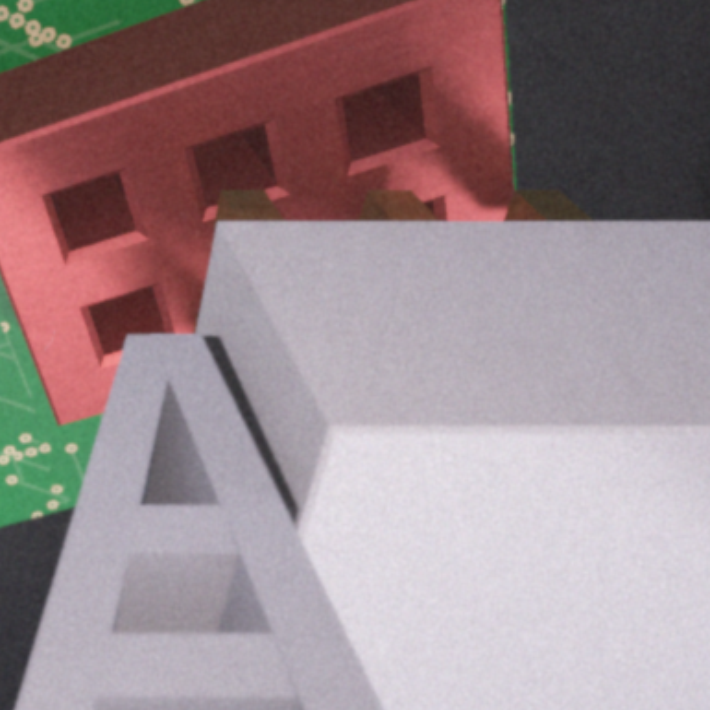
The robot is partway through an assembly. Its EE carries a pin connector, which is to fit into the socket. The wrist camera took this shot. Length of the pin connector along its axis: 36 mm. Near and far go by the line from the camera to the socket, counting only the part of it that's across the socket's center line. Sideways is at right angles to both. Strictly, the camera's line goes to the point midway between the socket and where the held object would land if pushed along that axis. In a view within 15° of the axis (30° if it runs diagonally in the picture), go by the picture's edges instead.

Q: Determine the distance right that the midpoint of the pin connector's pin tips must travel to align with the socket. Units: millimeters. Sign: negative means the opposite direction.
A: -6

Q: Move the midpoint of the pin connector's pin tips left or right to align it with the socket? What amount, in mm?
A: left, 6 mm

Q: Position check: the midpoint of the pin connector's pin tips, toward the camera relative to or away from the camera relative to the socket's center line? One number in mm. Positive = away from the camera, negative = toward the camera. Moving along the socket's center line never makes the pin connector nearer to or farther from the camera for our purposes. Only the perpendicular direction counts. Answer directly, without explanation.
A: +9

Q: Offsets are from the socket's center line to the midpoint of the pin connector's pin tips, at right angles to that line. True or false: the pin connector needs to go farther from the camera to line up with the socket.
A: False

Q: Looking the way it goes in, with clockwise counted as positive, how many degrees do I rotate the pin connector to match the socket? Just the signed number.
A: -21

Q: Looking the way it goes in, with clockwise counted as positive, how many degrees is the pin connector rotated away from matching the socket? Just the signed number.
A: +21

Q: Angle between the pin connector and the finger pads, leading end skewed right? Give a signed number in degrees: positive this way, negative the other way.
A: 0
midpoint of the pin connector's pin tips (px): (365, 271)
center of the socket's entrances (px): (251, 230)
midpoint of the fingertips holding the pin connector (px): (468, 397)
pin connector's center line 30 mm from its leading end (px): (551, 526)
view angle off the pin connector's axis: 39°
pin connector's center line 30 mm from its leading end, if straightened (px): (551, 528)
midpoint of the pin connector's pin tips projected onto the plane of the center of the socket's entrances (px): (360, 264)
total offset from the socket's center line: 11 mm
